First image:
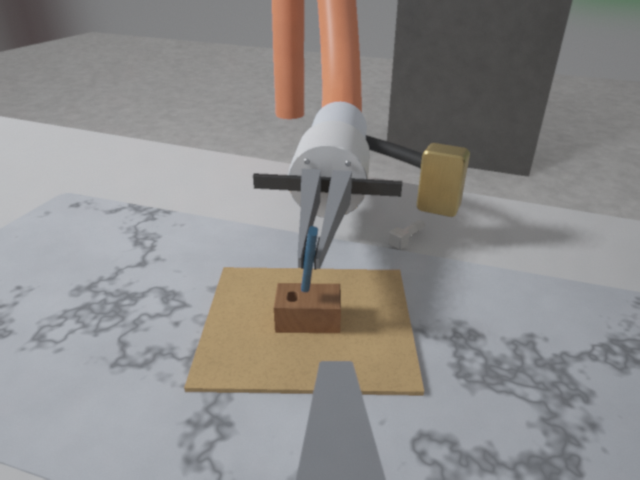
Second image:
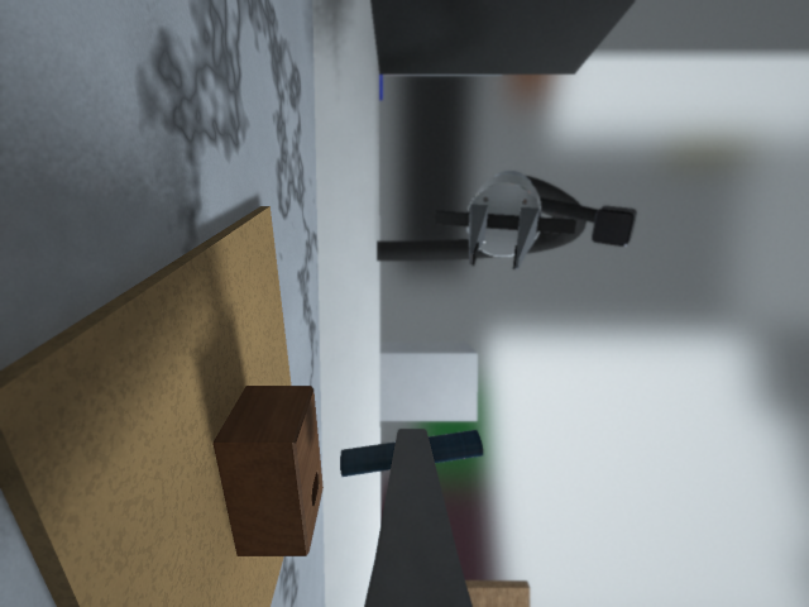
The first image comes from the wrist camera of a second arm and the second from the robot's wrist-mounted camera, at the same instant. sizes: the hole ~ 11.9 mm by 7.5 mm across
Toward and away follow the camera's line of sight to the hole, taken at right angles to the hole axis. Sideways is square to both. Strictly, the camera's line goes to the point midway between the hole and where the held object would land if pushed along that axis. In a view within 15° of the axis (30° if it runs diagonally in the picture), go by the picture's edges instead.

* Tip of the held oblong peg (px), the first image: (305, 287)
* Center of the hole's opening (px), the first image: (292, 296)
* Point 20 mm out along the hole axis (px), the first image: (291, 272)
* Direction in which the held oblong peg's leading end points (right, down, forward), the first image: [-0.13, 0.79, 0.60]
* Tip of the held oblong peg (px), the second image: (341, 463)
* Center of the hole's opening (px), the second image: (315, 487)
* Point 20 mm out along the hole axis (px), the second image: (374, 487)
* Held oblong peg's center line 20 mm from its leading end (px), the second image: (400, 454)
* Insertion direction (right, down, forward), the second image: [-1.00, 0.00, 0.00]
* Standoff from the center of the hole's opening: 9.2 mm
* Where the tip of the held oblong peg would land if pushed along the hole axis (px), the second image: (314, 463)
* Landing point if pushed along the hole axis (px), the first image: (305, 298)
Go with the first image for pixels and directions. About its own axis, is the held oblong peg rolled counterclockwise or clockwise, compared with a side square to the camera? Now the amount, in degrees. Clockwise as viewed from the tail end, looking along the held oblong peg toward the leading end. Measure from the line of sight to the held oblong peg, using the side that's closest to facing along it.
3° clockwise
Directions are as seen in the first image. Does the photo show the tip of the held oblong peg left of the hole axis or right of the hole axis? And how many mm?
9.0 mm right
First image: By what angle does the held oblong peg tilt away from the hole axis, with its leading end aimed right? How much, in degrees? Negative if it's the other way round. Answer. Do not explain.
-6
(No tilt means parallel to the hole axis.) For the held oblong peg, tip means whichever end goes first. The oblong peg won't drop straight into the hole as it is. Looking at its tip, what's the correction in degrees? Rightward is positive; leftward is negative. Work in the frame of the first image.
+6°
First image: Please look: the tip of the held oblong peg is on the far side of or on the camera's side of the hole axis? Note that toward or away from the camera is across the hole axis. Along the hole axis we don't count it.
Camera's side
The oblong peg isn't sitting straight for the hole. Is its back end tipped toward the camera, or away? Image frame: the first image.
Toward
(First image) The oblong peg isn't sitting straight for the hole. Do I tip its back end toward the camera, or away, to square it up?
Away
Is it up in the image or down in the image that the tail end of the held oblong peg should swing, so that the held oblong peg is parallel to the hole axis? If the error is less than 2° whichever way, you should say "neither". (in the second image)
Down
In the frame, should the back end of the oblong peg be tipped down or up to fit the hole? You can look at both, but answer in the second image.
down
